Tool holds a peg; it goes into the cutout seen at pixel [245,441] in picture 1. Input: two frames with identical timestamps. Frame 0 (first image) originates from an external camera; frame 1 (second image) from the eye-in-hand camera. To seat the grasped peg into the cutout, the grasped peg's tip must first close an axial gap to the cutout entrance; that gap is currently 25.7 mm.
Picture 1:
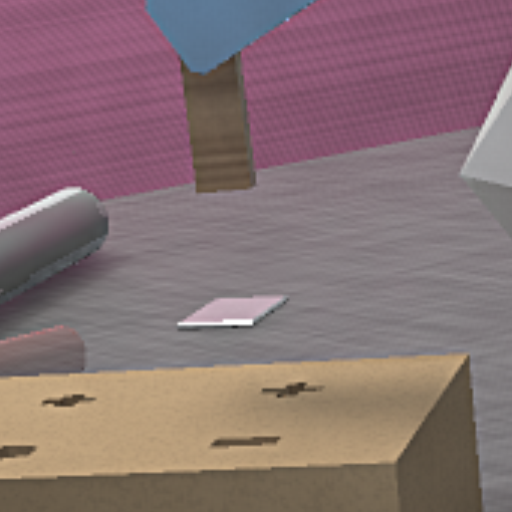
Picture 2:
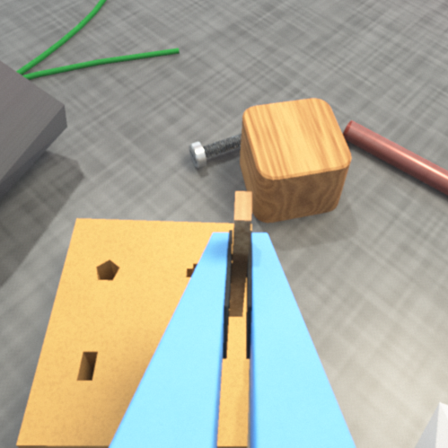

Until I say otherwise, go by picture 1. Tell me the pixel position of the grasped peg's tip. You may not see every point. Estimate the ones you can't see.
(226, 189)
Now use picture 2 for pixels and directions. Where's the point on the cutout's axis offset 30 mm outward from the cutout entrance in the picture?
(69, 327)
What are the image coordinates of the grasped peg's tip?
(236, 303)
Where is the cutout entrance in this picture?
(87, 365)
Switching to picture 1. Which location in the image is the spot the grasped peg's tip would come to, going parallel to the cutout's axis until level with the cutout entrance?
(245, 372)
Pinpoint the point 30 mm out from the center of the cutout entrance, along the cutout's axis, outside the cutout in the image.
(222, 204)
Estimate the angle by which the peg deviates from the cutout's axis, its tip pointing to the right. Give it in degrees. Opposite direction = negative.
1
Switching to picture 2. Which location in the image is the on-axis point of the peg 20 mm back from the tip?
(238, 270)
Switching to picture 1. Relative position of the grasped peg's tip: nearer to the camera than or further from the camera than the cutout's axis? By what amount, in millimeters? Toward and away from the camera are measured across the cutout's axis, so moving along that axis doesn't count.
44.9 mm further
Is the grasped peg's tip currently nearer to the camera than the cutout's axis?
No
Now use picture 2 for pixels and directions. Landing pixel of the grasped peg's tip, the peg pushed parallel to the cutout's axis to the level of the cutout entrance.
(233, 337)
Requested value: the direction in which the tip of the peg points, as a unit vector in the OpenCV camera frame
[-0.09, 0.70, 0.71]
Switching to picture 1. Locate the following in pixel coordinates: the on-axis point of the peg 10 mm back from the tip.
(217, 117)
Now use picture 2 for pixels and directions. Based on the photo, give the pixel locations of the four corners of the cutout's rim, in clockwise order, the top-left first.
(83, 351), (98, 351), (92, 380), (76, 380)
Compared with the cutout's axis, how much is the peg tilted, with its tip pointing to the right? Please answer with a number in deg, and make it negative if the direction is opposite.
0
